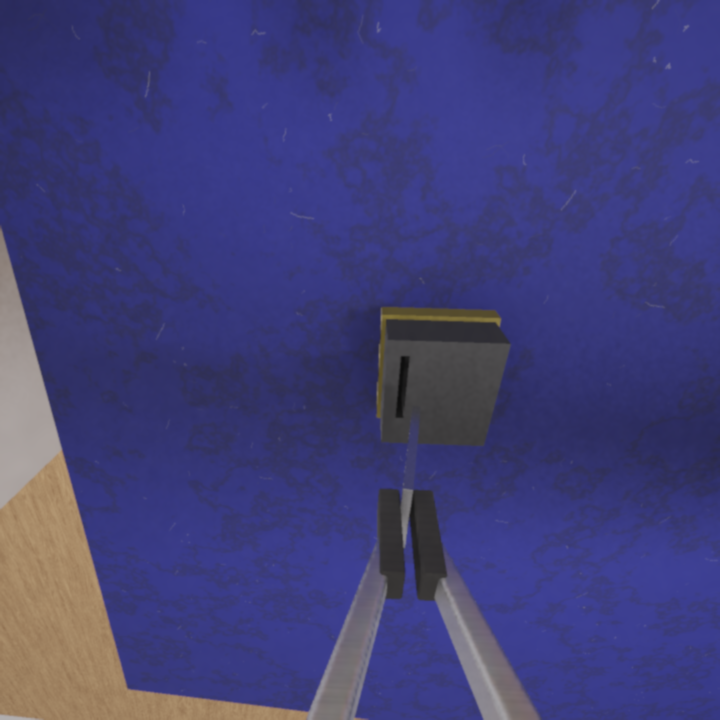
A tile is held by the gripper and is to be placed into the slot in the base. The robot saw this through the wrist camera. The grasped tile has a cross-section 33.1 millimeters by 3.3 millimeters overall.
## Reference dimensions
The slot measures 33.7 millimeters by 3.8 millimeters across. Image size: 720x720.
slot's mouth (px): (402, 388)
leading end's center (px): (412, 435)
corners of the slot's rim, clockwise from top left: (400, 355), (409, 356), (403, 418), (395, 417)
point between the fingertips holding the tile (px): (404, 502)
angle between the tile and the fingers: 10 degrees
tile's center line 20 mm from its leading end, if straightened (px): (417, 470)
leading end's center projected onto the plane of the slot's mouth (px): (410, 414)
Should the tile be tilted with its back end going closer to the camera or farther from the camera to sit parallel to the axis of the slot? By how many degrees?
1 degree closer
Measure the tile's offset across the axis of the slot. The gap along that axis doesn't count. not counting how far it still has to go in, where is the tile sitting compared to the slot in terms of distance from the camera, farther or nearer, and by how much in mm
farther, 15 mm
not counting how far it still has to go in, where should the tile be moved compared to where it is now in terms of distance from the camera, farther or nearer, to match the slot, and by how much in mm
nearer, 15 mm
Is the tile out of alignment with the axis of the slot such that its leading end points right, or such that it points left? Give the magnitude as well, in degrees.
10 degrees right
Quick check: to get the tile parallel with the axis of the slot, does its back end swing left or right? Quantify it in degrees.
10 degrees right
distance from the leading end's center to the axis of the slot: 0.015 m
